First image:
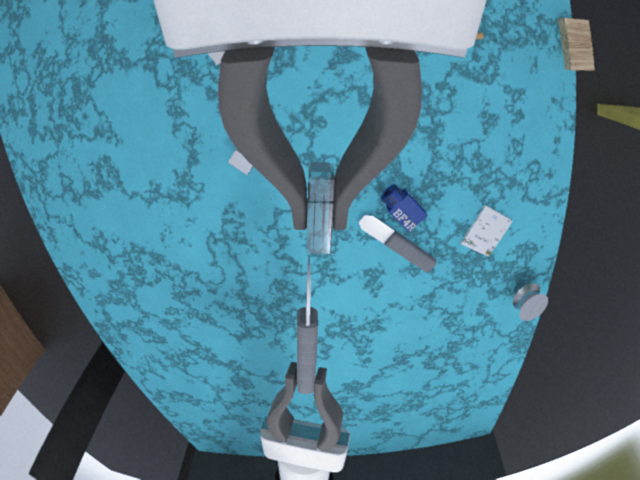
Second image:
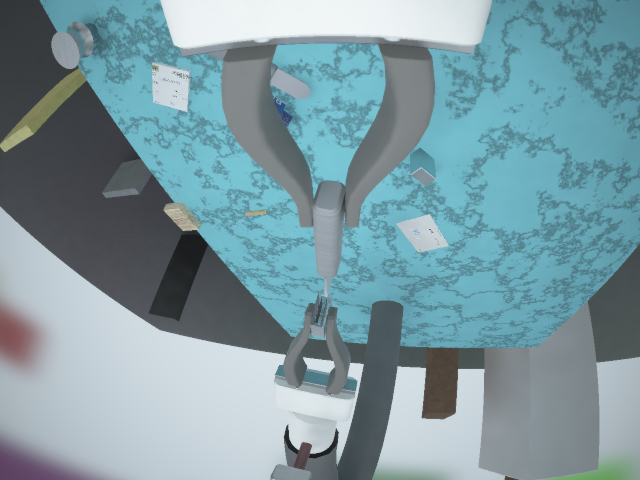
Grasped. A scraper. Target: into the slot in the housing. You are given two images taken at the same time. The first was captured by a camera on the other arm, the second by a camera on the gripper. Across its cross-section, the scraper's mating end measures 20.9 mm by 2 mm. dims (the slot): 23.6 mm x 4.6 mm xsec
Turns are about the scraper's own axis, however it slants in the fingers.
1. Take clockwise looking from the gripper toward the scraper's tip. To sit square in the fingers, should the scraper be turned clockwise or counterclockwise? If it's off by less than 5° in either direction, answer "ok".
counterclockwise
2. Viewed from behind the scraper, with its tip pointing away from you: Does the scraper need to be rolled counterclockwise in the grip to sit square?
yes
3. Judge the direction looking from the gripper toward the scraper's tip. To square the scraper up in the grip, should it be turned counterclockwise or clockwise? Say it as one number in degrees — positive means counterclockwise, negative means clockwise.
14
